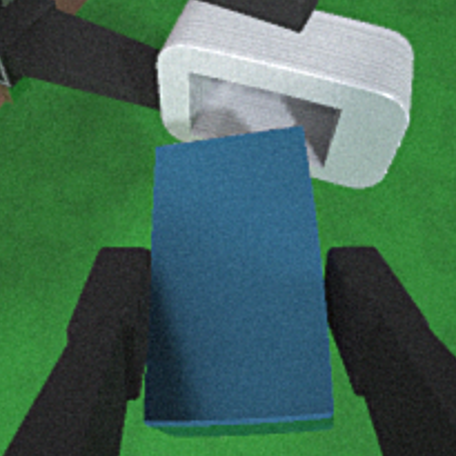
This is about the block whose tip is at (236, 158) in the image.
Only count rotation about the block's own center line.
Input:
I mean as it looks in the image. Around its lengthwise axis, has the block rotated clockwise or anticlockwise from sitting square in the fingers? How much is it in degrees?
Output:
14° anticlockwise
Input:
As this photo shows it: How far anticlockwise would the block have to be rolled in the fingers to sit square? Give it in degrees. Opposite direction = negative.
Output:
-14
